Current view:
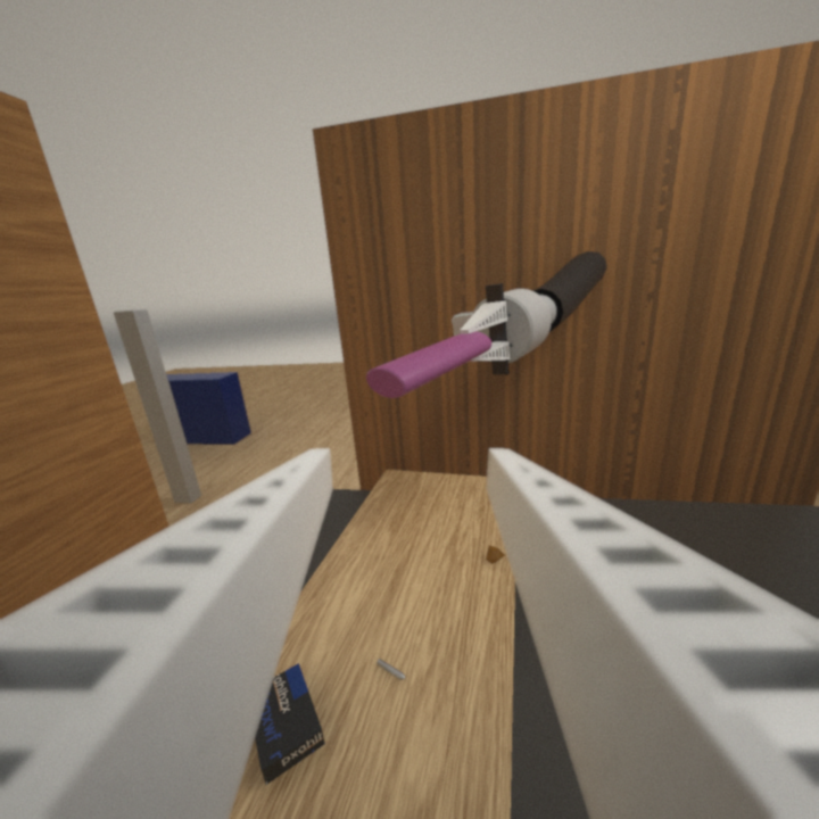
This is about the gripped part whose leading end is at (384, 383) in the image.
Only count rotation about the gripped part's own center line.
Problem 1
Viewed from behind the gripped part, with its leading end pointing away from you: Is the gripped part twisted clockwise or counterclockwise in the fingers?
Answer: Counterclockwise
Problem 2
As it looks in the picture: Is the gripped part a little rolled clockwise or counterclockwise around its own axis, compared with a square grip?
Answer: Clockwise
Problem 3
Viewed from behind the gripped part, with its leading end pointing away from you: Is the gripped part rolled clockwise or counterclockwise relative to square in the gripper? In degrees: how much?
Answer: Counterclockwise, 10°
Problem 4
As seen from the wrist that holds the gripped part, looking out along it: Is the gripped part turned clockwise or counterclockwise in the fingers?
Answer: Counterclockwise
